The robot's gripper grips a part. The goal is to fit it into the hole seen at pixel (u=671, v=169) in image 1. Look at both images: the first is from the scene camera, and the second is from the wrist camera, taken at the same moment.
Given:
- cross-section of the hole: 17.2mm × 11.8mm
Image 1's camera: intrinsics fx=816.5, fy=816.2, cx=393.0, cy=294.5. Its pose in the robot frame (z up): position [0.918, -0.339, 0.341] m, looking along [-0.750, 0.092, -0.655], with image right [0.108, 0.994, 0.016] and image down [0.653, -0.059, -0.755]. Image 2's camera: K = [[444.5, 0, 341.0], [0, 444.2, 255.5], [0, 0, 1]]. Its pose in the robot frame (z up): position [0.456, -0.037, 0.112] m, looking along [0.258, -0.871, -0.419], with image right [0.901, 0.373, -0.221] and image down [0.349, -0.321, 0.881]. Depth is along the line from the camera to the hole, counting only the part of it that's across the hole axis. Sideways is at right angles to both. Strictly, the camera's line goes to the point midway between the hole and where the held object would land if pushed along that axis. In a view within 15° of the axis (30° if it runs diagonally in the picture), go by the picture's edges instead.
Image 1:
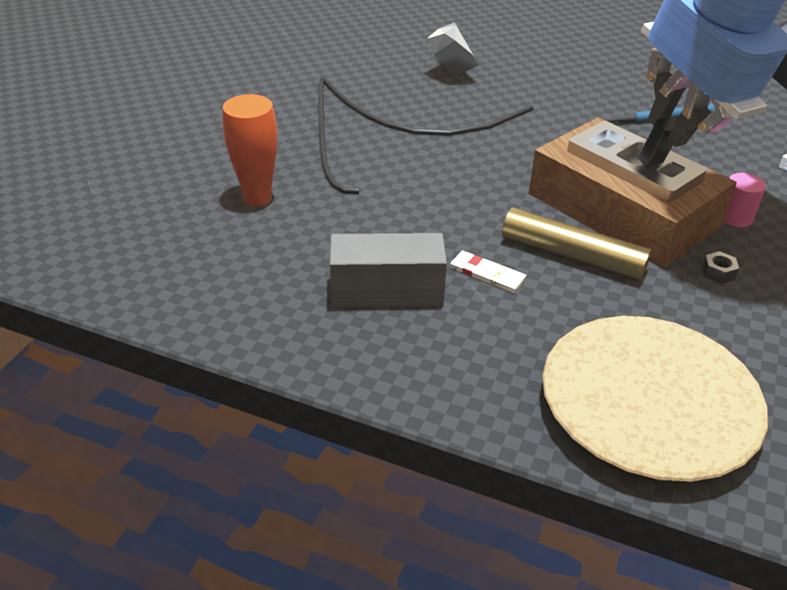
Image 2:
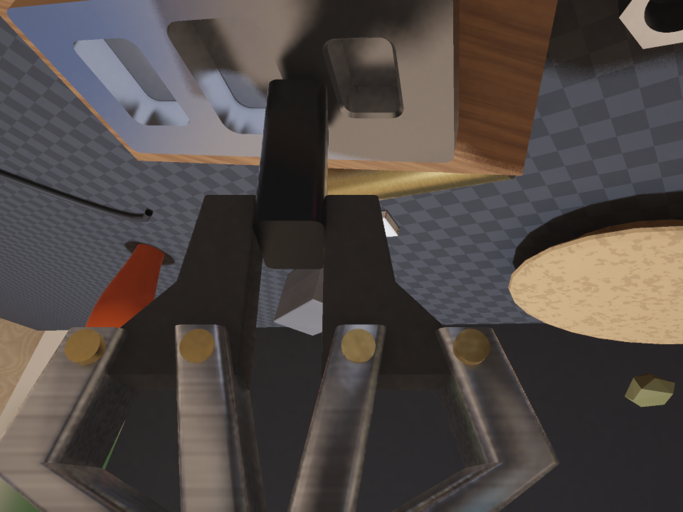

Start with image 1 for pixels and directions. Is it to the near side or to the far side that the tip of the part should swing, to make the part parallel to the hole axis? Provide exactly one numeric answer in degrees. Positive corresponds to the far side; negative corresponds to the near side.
-6
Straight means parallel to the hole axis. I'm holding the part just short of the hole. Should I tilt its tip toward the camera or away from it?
Toward the camera.
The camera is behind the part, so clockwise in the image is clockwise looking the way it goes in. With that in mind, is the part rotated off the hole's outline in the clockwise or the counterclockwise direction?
It's rotated off in the clockwise direction.
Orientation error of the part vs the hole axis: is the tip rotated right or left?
Left
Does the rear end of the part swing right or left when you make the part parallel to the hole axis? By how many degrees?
12° left
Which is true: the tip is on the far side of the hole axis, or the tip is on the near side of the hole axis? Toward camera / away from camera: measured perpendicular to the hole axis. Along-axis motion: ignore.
Far side
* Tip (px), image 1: [650, 159]
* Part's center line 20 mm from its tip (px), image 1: [662, 137]
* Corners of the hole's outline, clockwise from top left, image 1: [656, 170], [671, 161], [686, 168], [671, 177]
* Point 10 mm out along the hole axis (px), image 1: [675, 156]
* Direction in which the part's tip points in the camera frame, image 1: [-0.16, 0.62, 0.77]
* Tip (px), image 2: [300, 112]
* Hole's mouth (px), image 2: [365, 81]
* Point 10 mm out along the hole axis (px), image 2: [353, 122]
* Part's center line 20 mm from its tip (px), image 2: [295, 192]
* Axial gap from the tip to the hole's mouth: 3 mm
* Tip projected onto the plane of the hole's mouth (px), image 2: [303, 103]
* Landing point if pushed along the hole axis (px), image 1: [649, 163]
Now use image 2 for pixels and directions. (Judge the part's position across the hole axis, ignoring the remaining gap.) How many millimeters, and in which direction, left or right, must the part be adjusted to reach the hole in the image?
10 mm, right
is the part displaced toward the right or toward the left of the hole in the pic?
toward the left
